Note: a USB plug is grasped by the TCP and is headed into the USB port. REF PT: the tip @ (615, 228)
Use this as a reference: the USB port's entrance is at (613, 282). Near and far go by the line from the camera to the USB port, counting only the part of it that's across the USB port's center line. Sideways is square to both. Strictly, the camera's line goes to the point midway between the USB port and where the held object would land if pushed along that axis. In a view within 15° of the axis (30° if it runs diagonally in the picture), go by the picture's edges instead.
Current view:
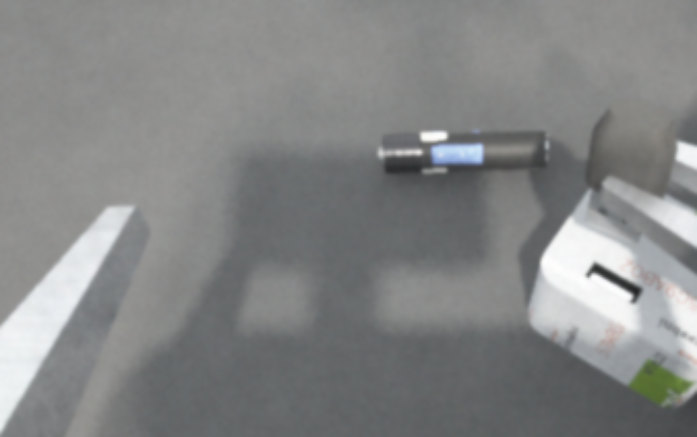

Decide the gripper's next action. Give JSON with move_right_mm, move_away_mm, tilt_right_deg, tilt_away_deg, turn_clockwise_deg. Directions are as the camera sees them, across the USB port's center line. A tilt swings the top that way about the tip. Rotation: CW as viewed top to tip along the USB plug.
{"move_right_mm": 4.5, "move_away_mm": -6.6, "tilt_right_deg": 8, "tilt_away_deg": -8, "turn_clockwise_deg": 1}
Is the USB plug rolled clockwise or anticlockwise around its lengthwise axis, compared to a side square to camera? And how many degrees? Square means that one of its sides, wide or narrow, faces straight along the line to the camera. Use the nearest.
clockwise, 15 deg
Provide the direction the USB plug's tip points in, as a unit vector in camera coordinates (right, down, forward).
[0.00, 0.64, 0.77]
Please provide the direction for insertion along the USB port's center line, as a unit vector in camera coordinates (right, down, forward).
[-0.05, 0.48, 0.88]
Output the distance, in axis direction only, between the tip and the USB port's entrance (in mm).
9.0 mm
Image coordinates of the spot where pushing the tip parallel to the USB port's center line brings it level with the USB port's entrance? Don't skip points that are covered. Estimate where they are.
(605, 250)
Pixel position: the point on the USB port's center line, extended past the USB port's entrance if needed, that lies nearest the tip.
(623, 262)
